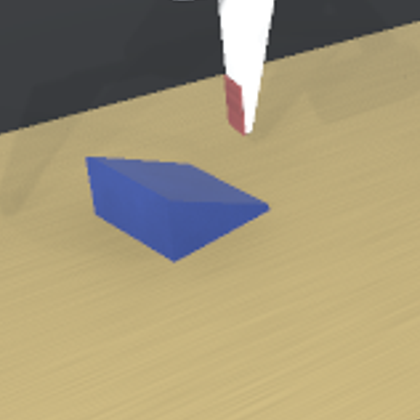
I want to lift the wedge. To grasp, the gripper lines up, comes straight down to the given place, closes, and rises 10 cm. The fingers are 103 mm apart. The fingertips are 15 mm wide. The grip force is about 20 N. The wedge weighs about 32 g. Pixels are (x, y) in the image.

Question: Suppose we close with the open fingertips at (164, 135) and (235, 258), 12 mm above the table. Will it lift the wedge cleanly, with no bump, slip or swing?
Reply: No.
